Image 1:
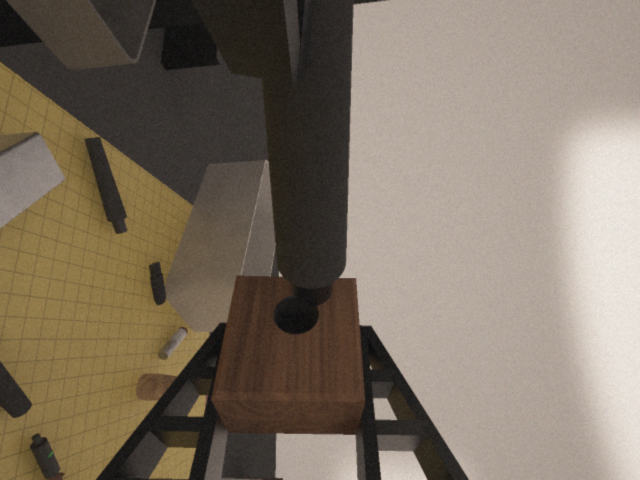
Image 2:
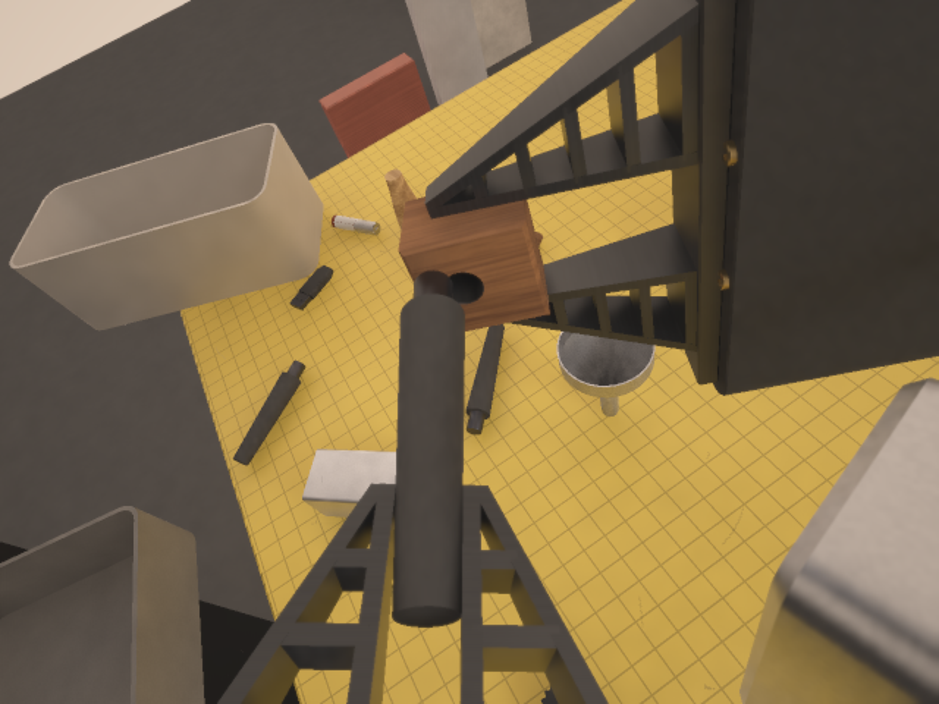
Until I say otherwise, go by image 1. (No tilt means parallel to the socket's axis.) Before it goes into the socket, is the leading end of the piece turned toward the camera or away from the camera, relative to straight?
away
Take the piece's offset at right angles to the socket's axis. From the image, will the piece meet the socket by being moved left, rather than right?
Yes
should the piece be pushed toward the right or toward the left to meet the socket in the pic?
toward the left
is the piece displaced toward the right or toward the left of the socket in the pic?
toward the right
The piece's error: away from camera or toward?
Away from the camera.
